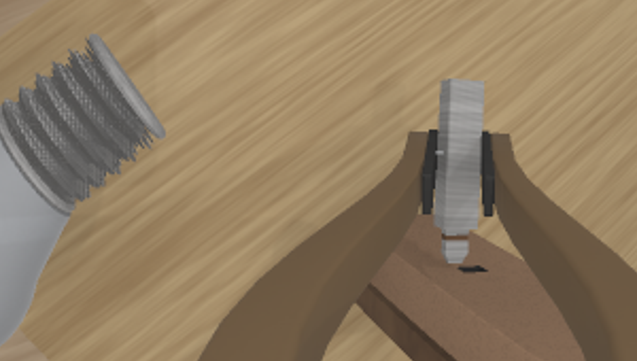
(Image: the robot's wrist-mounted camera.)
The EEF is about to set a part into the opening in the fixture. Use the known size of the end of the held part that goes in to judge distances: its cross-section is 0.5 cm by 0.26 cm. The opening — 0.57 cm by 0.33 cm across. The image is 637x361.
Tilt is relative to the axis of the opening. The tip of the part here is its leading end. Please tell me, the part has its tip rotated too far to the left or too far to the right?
Too far to the right.
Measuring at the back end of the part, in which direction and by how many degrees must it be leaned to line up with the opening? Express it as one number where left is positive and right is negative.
-5°
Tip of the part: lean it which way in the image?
Left
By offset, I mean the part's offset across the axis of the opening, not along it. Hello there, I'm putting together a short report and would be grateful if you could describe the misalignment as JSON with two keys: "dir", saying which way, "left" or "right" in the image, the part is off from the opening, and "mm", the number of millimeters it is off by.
{"dir": "left", "mm": 4}
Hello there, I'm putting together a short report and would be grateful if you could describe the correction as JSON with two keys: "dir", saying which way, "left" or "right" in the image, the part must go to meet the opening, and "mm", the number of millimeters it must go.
{"dir": "right", "mm": 4}
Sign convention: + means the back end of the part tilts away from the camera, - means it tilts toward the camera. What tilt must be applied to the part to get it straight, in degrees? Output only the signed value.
-8
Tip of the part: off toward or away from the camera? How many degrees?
Toward, 8°
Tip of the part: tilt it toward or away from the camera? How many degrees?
Away, 8°
